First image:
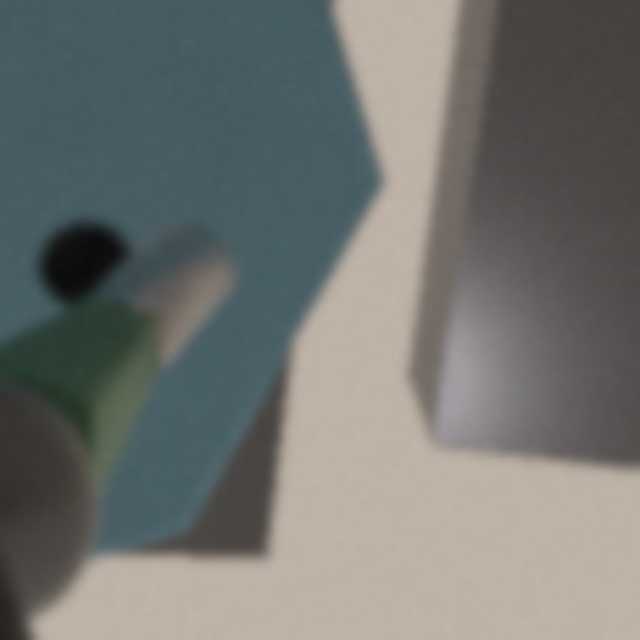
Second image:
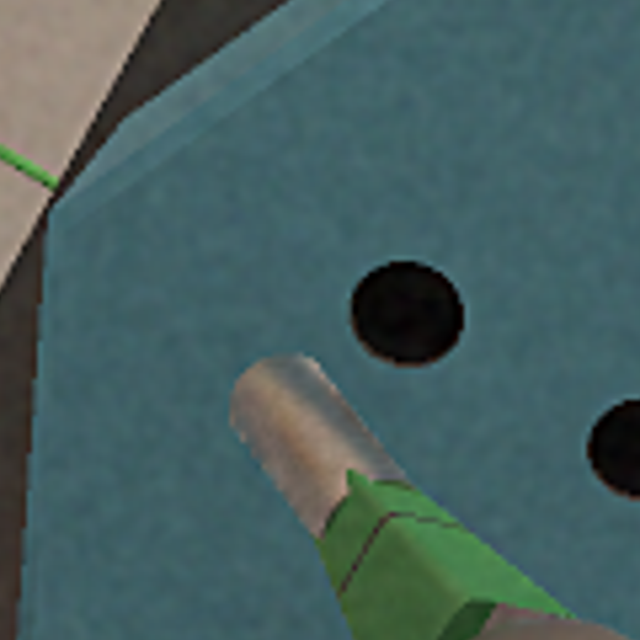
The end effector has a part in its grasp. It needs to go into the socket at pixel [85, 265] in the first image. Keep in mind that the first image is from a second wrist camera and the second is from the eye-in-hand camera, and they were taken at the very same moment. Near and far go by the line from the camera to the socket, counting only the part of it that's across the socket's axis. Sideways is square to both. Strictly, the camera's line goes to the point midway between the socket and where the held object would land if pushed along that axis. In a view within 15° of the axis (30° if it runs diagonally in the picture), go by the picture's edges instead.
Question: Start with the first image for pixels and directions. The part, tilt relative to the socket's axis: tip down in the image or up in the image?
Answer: Up
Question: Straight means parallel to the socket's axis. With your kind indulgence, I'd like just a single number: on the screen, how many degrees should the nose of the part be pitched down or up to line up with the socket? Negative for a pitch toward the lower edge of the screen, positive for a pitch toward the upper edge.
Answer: -5°
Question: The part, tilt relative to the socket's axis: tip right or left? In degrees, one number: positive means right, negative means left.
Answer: +34
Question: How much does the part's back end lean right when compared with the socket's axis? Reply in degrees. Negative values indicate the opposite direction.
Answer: -34
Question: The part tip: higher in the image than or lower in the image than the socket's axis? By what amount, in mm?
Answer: Higher, 5 mm
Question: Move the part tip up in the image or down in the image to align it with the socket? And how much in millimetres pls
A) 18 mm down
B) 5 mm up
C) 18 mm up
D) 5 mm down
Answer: D
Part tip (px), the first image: (192, 262)
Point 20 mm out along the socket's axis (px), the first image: (132, 348)
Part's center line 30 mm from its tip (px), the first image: (47, 415)
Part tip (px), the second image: (275, 396)
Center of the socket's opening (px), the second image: (406, 314)
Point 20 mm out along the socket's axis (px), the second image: (371, 417)
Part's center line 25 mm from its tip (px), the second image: (421, 589)
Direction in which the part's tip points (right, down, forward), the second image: [-0.52, -0.50, 0.69]
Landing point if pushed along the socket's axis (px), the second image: (305, 329)
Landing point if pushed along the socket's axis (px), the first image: (156, 212)
